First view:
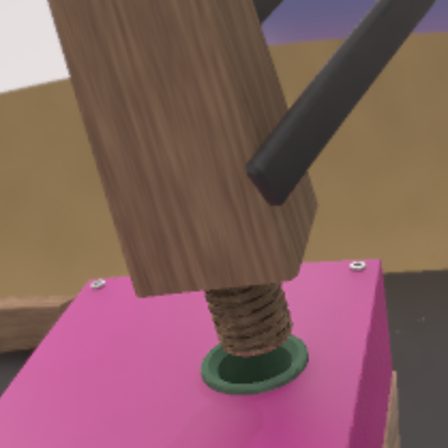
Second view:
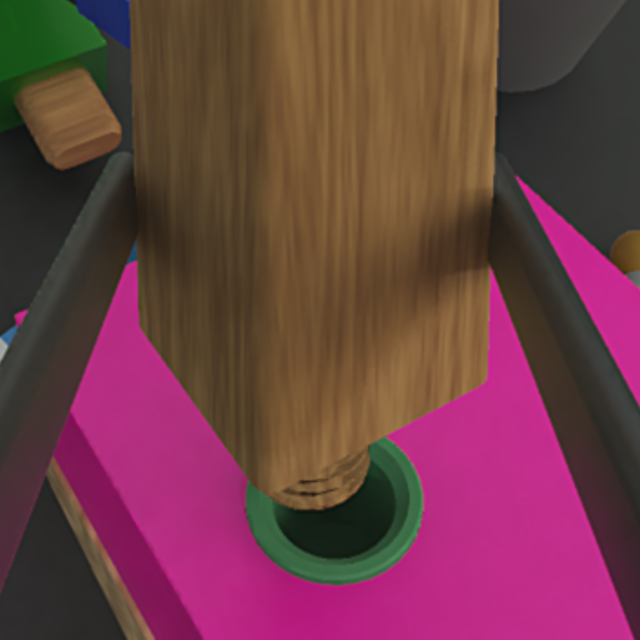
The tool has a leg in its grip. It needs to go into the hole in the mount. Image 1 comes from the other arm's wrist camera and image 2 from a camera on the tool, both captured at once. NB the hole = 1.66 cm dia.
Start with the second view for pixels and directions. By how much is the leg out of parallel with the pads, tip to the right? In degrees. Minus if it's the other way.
0
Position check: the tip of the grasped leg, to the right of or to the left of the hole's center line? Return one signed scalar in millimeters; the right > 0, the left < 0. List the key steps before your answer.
Tip at (308, 461), hole at (334, 494)
Gap along the axis ≈ 7.0 mm
Pushed straight in, it lands at (308, 490)
Its miss has a component of 25.6 px to the left
Scale that way ≈ 7.49 px/mm
Offset = 25.6 / 7.49 = 3.4 mm
=> -3.4
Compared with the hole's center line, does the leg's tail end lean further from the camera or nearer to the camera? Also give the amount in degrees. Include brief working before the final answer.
Tip at (308, 461)
50 mm back along its center line: (309, 159)
If it were straight, that would be at (309, 188)
The difference has a component of 30.0 px further from the camera
At about 6.75 px/mm, that's 30.0 / 6.75 = 4.4 mm
Its tail end leans asin(4.4 / 50) = 5° that way, so its tip points nearer to the camera
=> Further, 5°
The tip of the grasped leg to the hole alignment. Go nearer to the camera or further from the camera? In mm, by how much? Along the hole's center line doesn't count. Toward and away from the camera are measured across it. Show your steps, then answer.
The second view: tip at (308, 461), hole at (334, 494)
The first view: tip at (256, 335), hole at (253, 357)
Let g be the gap along the axis, d the offset away from the second view's camera, and s the offset to the right in the second view
s ≈ -3.4 mm
In the second view it looks 4.0 mm out along the axis: 0.52 g + 0.86 d + 0.02 s = 4.0
In the first view it looks 4.4 mm out along the axis: 0.85 g - 0.32 d + 0.41 s = 4.4
Solving: g = 7.0 mm, d = 0.5 mm
=> Nearer, 0.5 mm
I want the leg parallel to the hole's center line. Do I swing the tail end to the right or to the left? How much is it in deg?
0°
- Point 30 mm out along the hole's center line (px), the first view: (226, 231)
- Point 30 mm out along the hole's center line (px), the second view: (338, 356)
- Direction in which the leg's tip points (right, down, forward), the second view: [0.00, 0.79, 0.61]
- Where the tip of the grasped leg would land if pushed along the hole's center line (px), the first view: (262, 363)
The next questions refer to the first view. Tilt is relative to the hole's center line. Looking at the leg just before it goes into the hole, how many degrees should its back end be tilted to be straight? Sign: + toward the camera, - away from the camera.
-3°
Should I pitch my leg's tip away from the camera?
No.
